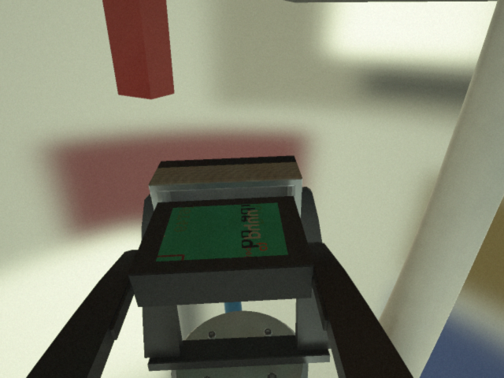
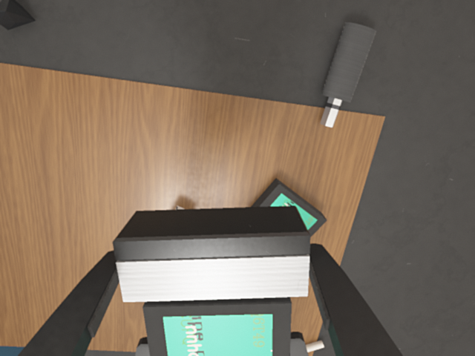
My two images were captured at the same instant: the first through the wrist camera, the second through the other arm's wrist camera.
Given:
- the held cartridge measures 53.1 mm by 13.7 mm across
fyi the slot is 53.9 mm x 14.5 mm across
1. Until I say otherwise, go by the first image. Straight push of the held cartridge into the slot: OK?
Yes. It's lined up and straight, so slide it straight in.
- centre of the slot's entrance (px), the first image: (227, 205)
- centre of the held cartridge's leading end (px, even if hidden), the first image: (227, 213)
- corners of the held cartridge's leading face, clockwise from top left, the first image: (159, 202), (292, 196), (291, 222), (164, 229)
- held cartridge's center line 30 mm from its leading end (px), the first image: (224, 265)
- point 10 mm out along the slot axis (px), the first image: (226, 219)
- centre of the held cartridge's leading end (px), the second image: (218, 291)
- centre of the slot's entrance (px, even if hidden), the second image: (217, 278)
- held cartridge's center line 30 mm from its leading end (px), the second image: (221, 352)
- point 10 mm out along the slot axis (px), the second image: (218, 300)
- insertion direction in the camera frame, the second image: [-0.03, -0.95, -0.31]
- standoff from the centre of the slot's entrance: 5.5 mm
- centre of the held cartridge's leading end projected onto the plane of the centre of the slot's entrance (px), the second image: (217, 278)
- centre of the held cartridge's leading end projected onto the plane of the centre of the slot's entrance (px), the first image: (227, 205)
